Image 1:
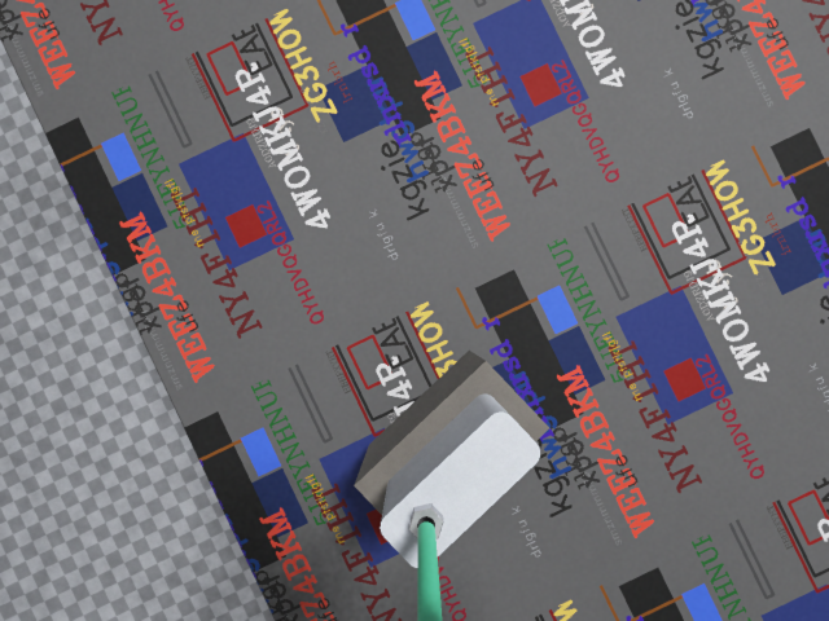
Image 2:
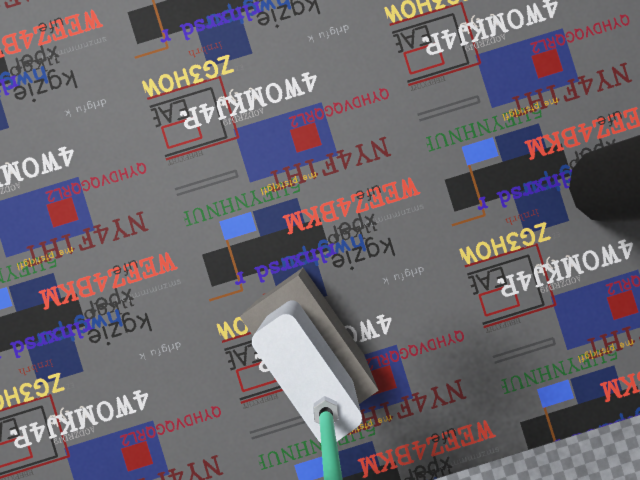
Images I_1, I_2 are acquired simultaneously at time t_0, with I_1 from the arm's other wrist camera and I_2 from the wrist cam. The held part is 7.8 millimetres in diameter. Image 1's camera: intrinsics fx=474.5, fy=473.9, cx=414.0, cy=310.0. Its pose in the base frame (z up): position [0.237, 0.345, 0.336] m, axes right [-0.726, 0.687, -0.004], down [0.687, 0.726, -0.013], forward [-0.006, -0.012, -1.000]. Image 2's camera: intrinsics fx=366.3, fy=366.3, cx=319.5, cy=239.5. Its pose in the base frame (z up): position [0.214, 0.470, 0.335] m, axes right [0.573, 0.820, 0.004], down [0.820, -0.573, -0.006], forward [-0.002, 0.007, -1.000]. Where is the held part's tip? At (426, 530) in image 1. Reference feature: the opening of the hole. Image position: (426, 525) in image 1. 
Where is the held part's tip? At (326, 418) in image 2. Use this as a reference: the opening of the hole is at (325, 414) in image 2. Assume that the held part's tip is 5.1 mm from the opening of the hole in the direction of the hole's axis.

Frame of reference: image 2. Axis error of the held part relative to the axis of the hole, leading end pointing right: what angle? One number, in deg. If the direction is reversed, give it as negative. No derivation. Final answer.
-2

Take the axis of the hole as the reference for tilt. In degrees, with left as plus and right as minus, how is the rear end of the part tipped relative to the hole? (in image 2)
-2°
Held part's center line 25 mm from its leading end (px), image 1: (427, 562)
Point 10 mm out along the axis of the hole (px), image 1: (426, 535)
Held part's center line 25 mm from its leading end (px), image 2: (328, 443)
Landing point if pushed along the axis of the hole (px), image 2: (325, 414)
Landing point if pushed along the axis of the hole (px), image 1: (426, 525)
